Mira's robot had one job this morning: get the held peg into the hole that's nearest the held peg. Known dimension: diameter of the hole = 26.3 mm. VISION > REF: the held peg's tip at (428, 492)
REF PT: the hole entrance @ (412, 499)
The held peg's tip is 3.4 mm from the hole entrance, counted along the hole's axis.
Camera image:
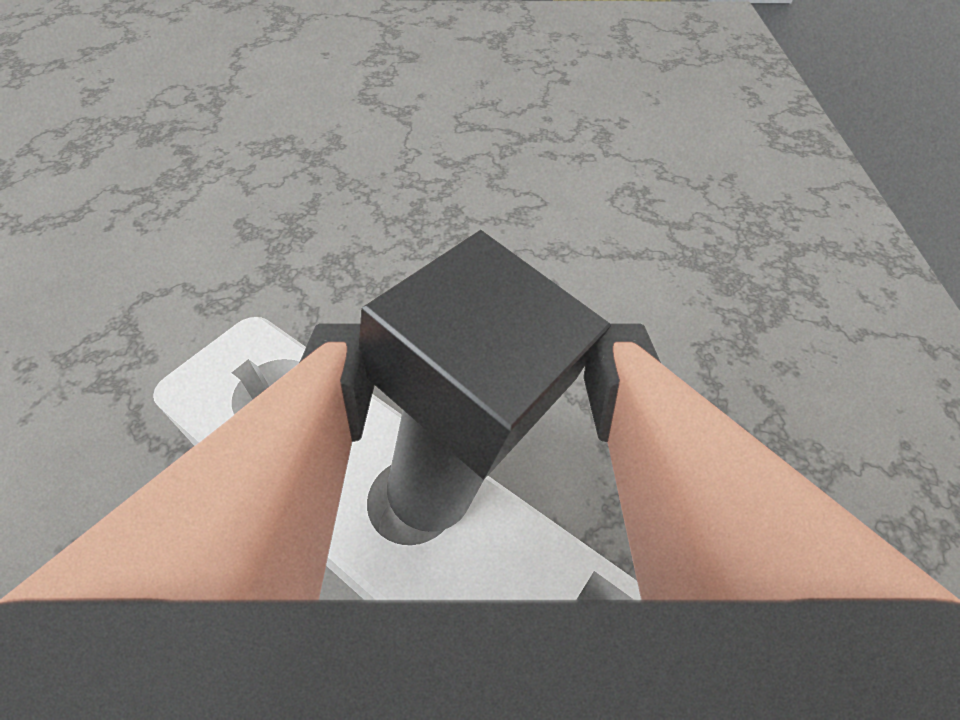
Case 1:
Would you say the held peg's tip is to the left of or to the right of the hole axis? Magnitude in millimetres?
5.0 mm right
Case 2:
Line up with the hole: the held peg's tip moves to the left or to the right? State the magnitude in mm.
5.0 mm left
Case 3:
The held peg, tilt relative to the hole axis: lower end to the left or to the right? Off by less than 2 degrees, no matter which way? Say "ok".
Left
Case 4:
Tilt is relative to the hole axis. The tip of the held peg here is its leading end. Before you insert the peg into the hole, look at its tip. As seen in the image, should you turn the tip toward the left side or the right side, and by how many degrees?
The right side, 12 degrees
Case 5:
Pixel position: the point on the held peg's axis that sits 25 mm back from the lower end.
(443, 452)
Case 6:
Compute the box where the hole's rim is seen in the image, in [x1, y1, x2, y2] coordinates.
[367, 458, 458, 545]
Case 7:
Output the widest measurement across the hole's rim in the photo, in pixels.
93
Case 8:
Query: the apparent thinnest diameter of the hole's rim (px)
85
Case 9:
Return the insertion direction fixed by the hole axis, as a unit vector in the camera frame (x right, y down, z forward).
[0.00, 0.59, 0.81]
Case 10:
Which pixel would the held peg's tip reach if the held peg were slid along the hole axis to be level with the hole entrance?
(429, 496)
